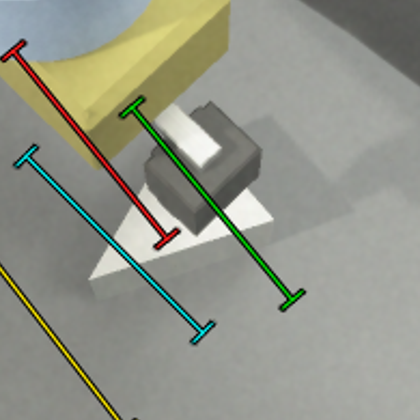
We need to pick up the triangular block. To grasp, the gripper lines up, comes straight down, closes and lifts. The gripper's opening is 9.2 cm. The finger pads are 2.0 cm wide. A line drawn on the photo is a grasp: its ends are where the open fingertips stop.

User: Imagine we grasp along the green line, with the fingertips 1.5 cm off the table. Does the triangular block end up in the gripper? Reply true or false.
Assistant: true
